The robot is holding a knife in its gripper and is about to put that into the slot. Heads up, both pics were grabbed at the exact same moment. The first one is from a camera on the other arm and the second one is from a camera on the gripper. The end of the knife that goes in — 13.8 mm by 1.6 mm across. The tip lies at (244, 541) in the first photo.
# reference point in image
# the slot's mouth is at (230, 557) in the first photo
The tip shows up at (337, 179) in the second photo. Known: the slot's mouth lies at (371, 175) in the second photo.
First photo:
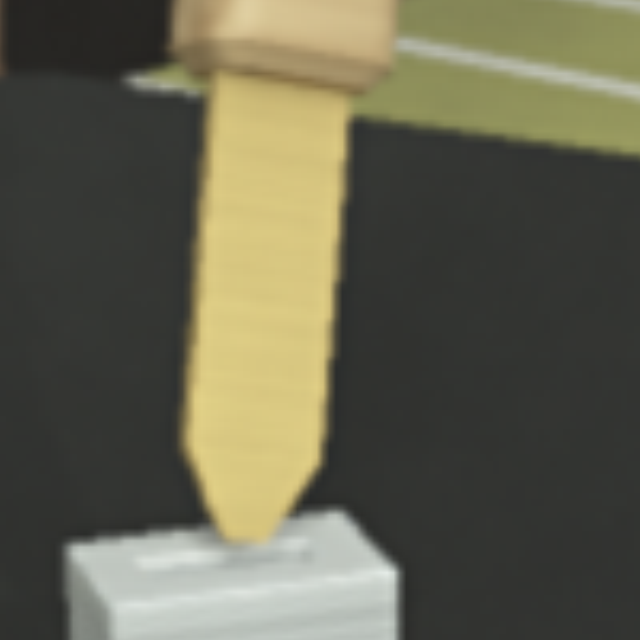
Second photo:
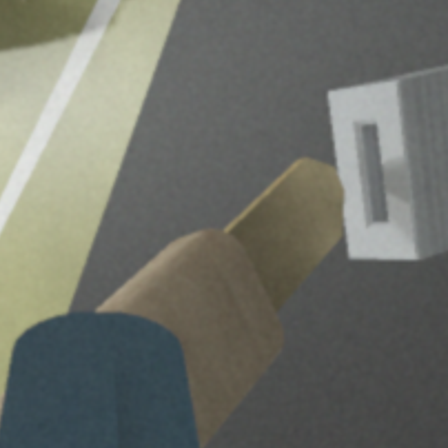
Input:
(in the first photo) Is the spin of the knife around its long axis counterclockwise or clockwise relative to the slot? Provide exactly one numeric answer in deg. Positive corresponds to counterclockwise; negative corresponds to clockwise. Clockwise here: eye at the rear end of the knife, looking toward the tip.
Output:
9.9
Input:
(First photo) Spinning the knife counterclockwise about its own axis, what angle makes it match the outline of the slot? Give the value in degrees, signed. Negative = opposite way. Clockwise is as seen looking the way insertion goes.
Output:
-9.9
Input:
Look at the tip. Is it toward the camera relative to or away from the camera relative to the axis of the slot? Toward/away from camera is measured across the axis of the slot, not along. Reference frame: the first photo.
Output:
toward
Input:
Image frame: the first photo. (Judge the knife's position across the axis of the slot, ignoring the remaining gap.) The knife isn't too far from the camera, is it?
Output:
No, it isn't.
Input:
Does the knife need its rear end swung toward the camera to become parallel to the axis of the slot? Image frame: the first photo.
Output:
yes
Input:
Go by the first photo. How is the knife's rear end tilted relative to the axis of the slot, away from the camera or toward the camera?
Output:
away
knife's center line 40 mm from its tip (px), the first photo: (278, 101)
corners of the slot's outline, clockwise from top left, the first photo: (145, 560), (304, 540), (316, 553), (156, 574)
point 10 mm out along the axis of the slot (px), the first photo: (231, 456)
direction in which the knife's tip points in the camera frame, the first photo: [-0.08, 1.00, 0.06]
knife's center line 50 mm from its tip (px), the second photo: (202, 322)
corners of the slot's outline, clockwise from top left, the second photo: (357, 126), (373, 124), (385, 223), (369, 223)
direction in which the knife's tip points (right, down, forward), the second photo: [0.51, -0.51, 0.69]
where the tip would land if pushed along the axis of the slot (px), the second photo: (352, 175)
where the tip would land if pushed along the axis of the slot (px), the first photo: (243, 574)
